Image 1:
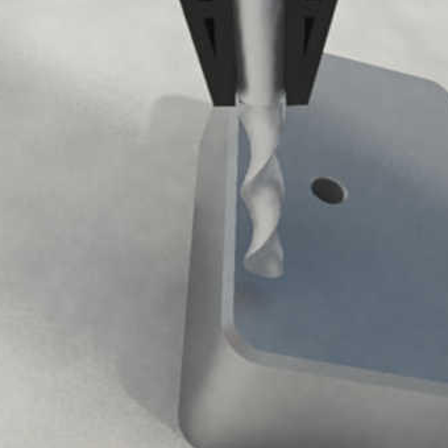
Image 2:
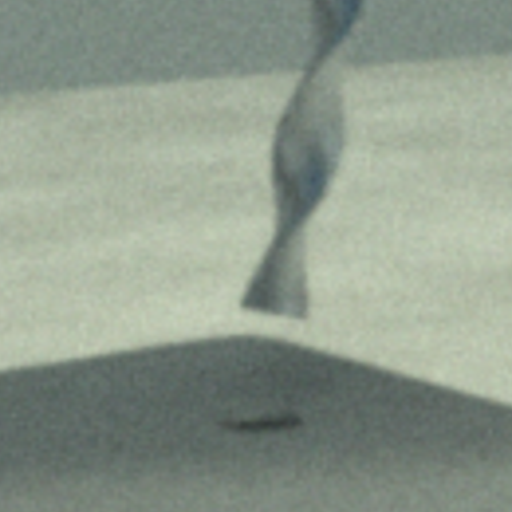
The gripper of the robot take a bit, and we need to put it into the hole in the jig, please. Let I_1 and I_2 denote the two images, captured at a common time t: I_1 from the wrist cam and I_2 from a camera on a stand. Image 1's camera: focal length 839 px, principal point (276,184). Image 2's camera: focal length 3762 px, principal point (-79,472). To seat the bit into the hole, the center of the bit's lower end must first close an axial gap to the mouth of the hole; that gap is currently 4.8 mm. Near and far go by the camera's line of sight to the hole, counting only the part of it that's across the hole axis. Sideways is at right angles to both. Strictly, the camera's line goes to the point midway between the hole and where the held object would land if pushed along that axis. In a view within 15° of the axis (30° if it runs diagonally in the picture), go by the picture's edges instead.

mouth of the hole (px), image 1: (328,189)
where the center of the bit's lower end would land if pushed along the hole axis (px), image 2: (276,354)

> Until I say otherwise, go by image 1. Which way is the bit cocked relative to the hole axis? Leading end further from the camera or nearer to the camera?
further
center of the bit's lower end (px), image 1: (263,269)
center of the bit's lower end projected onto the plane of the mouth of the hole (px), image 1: (256,283)
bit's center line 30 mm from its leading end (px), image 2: (326,55)
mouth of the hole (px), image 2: (264,421)

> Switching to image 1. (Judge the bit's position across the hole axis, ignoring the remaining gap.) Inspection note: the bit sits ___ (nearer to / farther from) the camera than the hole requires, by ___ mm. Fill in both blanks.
Nearer to, 37.1 mm

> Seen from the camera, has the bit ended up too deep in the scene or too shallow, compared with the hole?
Too shallow

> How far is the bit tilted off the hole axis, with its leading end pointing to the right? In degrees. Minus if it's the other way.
16

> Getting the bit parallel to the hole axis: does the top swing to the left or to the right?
right
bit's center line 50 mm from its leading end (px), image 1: (260,73)

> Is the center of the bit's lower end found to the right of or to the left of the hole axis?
left

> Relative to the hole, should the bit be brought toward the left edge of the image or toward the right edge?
It should be brought toward the right edge.
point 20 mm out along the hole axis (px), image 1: (359,128)
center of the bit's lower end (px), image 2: (273,314)
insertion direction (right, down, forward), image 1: [-0.31, 0.68, 0.67]
